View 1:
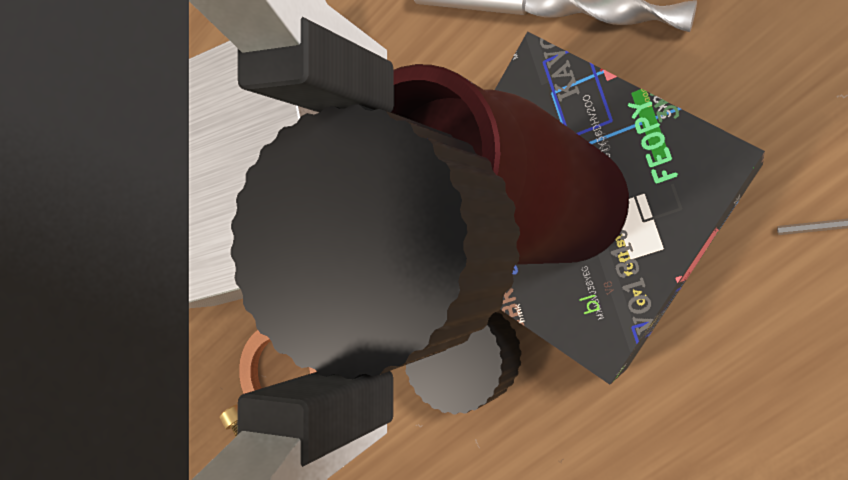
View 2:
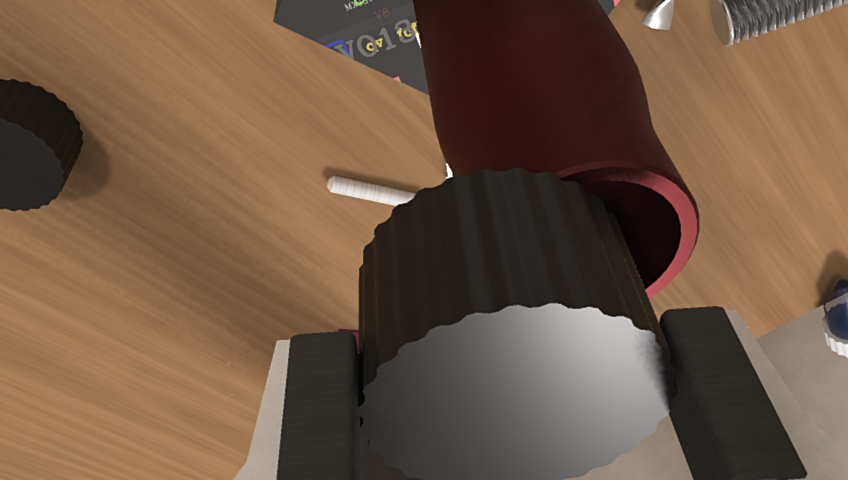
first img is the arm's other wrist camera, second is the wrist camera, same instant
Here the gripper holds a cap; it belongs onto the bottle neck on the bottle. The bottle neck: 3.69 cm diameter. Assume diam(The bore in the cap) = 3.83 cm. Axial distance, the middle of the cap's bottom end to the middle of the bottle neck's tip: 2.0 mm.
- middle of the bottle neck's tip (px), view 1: (410, 156)
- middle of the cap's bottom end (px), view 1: (411, 241)
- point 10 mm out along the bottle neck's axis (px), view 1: (386, 149)
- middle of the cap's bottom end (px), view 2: (491, 275)
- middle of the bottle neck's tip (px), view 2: (590, 252)
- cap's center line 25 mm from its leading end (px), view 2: (515, 401)
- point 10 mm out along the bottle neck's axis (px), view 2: (607, 296)
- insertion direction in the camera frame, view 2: [-0.08, -0.67, 0.74]
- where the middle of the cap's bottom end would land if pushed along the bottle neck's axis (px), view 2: (489, 266)
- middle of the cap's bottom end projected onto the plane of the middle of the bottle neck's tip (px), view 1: (415, 241)
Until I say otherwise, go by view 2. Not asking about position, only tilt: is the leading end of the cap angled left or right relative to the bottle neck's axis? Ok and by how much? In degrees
right, 1 deg
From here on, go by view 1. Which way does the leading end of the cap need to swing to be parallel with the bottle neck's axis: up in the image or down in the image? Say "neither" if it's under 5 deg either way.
neither
